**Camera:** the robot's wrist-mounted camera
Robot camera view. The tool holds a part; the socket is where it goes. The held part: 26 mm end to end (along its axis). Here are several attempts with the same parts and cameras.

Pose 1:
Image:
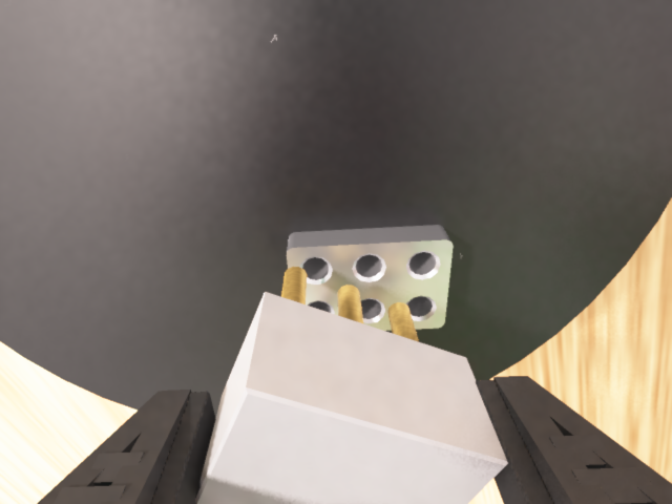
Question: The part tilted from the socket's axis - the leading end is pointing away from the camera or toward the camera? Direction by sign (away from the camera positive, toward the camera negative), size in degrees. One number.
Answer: 0

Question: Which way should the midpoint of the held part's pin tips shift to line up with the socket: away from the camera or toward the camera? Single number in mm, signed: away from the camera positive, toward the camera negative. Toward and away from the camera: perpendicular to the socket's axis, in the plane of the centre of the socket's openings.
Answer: -0.8

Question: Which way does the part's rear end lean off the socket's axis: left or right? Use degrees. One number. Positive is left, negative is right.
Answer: 0
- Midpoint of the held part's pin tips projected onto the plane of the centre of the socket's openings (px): (336, 297)

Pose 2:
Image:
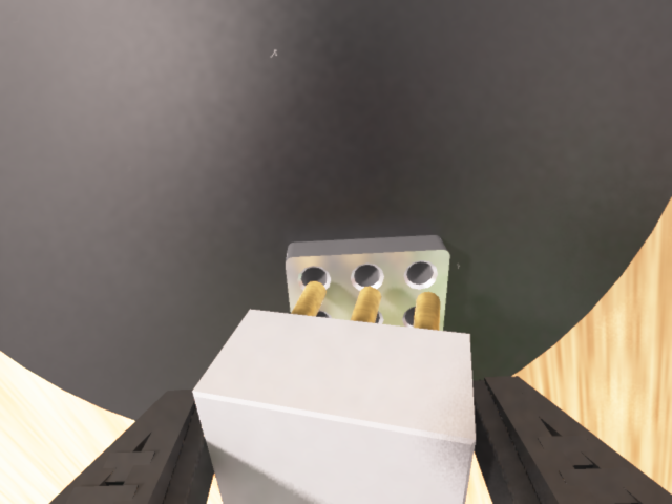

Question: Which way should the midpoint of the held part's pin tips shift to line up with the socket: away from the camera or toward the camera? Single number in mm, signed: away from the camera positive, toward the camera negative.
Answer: -0.3

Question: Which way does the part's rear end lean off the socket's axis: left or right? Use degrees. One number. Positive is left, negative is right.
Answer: 15
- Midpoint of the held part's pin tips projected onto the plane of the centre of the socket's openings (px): (367, 301)

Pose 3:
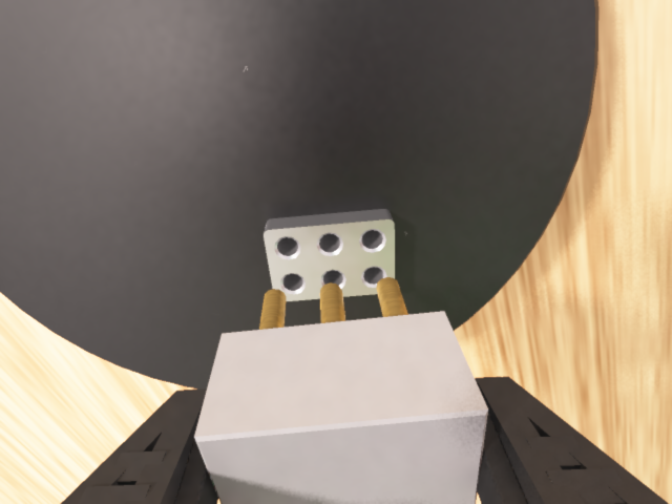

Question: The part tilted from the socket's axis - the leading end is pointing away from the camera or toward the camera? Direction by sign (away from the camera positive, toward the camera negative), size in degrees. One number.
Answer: -1

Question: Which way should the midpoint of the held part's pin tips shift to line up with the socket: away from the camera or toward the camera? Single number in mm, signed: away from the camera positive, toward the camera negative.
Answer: 3.1

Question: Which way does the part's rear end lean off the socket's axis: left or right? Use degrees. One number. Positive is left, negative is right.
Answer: -1
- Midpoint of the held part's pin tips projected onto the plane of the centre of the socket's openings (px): (329, 248)

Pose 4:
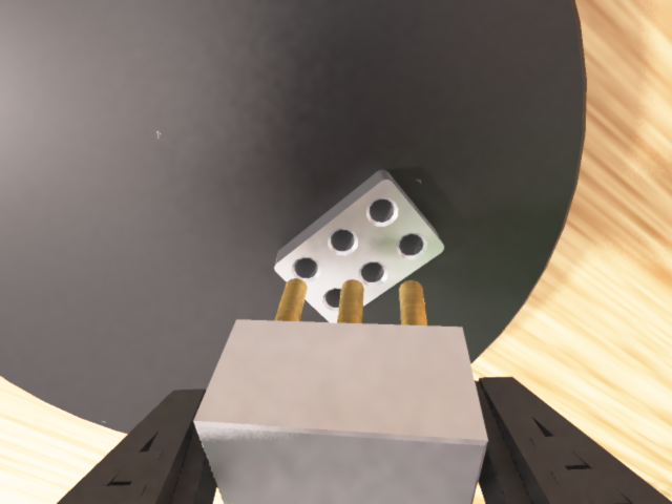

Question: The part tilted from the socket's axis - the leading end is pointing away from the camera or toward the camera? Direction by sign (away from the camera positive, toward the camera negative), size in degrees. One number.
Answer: -4

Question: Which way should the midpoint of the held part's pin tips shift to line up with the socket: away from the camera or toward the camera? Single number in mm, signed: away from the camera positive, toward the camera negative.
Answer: -2.2

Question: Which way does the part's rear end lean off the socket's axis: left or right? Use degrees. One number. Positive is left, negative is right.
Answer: 7
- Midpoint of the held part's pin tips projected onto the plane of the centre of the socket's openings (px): (349, 271)

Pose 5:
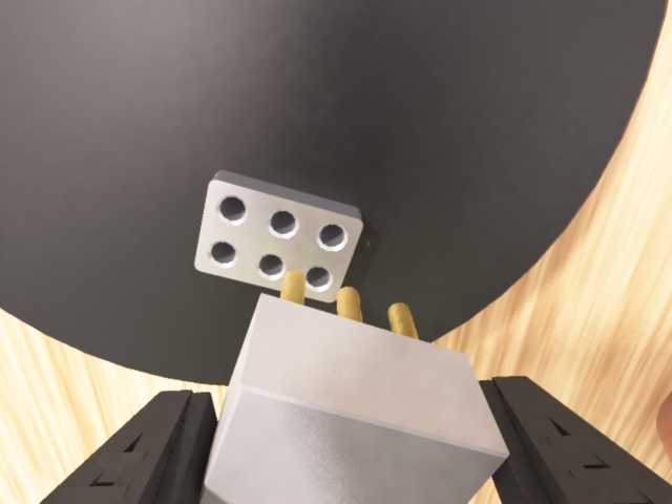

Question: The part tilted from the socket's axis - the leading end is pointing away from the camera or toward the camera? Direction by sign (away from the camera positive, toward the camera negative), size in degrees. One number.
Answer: 0

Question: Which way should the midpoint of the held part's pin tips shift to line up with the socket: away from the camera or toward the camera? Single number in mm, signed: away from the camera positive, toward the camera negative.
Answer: -6.2

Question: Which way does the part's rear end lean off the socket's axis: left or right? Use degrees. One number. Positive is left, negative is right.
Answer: 0
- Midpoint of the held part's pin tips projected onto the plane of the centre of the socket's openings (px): (335, 282)
